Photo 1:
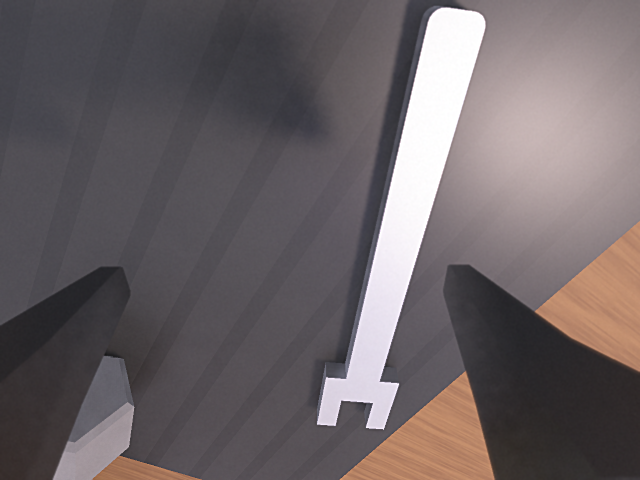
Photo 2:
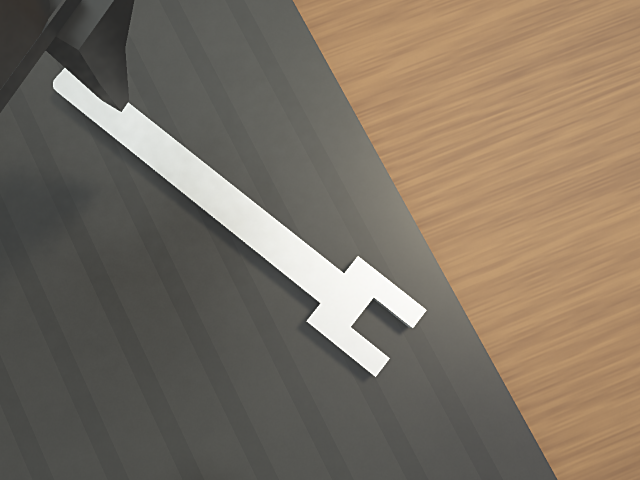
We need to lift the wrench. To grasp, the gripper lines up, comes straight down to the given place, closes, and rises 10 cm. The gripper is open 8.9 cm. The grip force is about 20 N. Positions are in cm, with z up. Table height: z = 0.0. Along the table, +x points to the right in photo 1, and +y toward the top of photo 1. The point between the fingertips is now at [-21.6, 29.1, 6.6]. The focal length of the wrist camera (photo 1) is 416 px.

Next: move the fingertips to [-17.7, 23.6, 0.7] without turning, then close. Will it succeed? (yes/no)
yes

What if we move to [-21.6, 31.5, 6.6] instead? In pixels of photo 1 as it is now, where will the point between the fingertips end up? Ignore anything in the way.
[281, 201]

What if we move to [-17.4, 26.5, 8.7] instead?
[441, 402]
